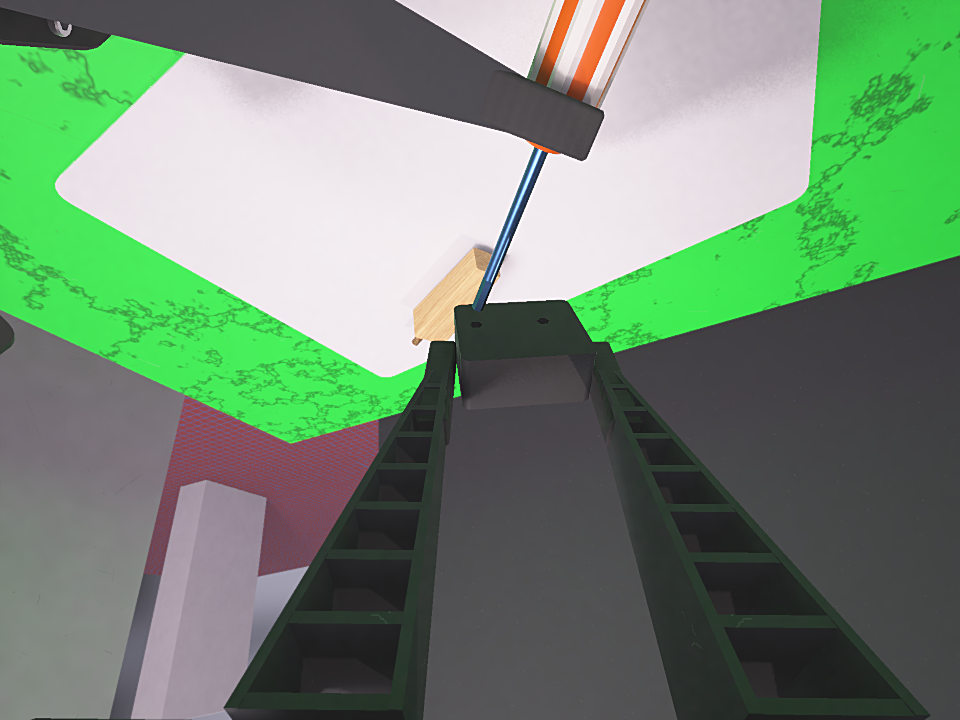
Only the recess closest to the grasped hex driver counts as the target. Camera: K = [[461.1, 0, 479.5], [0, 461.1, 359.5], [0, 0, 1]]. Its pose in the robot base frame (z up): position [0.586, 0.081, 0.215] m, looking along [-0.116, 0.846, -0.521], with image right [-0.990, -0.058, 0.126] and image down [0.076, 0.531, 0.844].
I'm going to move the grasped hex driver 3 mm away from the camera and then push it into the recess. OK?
Not yet. Tilt the grasped hex driver's rear end 18° left and 8° away from the camera, pivoting on its leading end. Roll it 8° counterclockwise, as seen from its rear end. Then make that move, and push it straight in.
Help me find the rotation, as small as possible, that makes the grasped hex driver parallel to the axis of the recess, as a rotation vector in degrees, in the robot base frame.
[10, -7, 16]
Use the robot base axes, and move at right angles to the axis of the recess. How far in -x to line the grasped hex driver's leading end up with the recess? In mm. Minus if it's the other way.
0
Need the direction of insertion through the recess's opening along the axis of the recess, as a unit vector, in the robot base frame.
[0.00, 0.91, 0.41]
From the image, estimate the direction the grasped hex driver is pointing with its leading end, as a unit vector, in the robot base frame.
[0.30, 0.93, 0.23]
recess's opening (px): x=475, y=324
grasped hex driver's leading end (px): x=477, y=308
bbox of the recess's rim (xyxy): [469, 321, 482, 327]
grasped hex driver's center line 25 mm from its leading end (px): x=510, y=227
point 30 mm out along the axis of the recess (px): x=475, y=220
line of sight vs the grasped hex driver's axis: 57°
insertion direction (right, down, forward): [0.00, 0.83, 0.56]
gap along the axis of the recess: 7 mm
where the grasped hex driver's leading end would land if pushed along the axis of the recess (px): x=477, y=330
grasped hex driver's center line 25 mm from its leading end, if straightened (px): x=476, y=216
